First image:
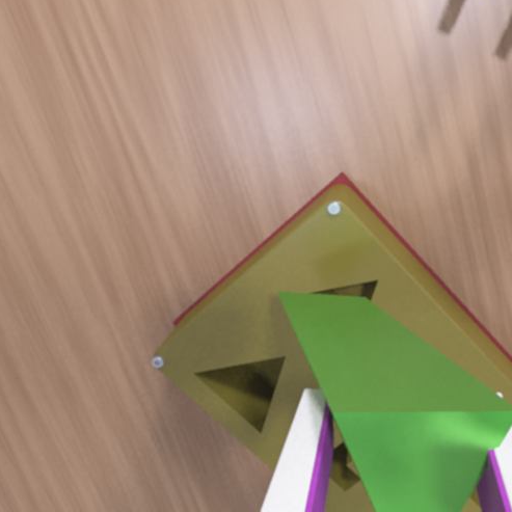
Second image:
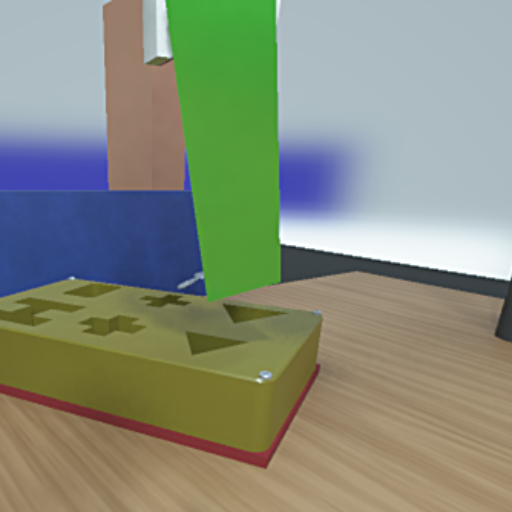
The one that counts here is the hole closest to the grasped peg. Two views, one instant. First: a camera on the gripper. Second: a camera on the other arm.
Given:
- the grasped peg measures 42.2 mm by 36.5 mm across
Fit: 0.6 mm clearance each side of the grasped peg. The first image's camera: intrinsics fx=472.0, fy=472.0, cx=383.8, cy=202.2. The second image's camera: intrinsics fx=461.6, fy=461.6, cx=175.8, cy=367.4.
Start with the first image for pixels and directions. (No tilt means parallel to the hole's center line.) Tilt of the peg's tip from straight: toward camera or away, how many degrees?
Away, 17°
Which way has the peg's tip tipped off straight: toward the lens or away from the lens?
Away from the lens, by 17°.
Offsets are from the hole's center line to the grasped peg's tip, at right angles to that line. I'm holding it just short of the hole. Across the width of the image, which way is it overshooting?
To the left.
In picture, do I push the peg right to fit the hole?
Yes
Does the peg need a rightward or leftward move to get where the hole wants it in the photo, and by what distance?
Rightward, 11 mm
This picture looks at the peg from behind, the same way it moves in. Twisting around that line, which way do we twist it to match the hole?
Counterclockwise.
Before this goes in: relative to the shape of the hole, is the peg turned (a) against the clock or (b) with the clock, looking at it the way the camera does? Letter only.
b
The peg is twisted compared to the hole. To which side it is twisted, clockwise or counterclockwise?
Clockwise
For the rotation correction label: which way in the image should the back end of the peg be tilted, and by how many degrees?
Left, 14°
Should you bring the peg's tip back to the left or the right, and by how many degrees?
The right, 14°
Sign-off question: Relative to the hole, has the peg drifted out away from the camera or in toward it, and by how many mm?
In toward the camera, 12 mm
